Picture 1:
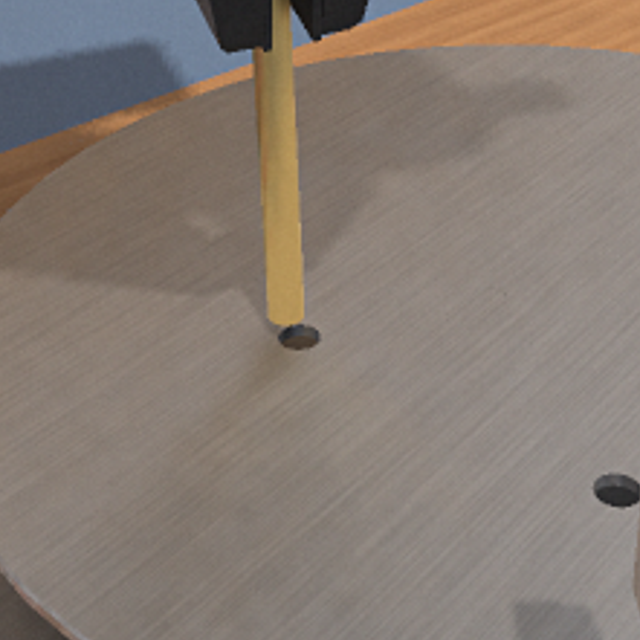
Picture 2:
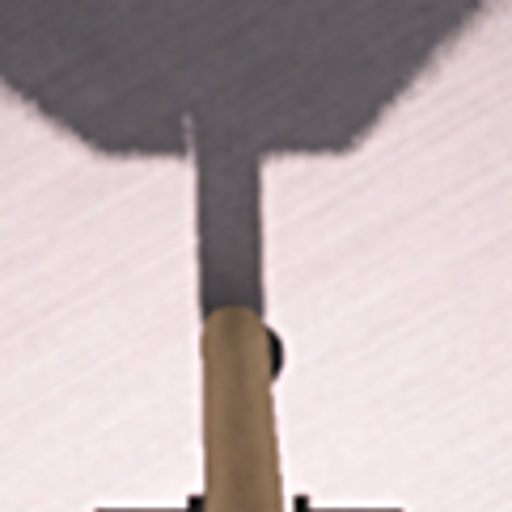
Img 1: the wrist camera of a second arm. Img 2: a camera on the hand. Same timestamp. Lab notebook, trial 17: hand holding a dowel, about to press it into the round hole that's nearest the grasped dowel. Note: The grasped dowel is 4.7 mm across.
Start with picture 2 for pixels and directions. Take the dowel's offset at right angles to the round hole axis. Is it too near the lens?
Yes
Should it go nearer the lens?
No
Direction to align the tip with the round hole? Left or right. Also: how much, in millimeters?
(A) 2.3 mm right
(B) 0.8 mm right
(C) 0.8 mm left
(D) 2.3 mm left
B
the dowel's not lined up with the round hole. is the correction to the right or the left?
to the right
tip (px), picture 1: (286, 316)
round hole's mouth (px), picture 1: (299, 337)
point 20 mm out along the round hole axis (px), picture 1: (292, 202)
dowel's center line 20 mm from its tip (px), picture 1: (279, 181)
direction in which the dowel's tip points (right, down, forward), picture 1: [0.03, 0.88, 0.48]
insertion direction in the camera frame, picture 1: [0.03, 0.88, 0.48]
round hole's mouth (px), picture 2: (247, 356)
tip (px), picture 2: (233, 338)
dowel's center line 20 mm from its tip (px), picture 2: (239, 426)
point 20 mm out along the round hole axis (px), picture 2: (254, 445)
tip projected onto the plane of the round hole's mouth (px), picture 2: (233, 329)
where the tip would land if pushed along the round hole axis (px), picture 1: (287, 330)
